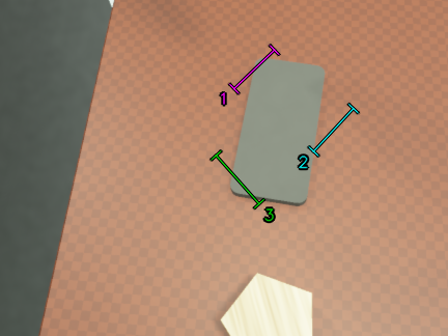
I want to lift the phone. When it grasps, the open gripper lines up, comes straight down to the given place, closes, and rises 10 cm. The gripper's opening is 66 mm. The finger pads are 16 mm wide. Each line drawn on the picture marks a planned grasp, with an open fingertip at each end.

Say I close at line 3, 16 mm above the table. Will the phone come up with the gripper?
No.
